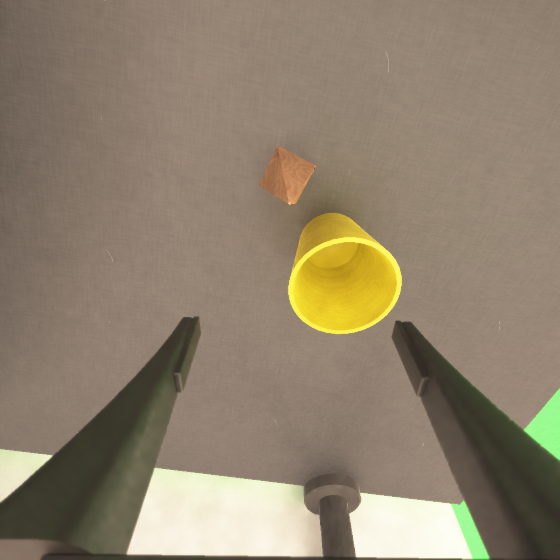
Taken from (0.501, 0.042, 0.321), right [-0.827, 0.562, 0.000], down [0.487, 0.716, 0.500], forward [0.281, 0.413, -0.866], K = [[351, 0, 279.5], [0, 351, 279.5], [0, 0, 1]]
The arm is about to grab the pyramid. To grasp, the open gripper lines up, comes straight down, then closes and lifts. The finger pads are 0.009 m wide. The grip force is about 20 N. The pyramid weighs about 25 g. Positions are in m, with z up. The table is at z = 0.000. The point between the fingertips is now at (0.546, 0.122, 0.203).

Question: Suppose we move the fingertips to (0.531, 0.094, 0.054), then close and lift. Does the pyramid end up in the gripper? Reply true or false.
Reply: false
